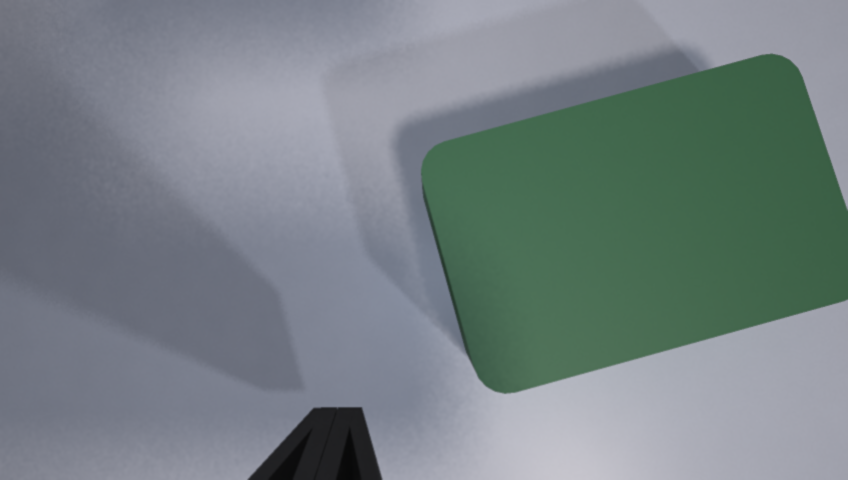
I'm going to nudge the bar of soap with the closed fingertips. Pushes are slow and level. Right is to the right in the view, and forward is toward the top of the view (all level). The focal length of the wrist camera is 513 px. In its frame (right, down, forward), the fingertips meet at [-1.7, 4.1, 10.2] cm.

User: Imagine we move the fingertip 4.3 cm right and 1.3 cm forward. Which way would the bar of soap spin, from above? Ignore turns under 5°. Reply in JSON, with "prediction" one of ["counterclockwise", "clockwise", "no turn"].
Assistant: {"prediction": "counterclockwise"}
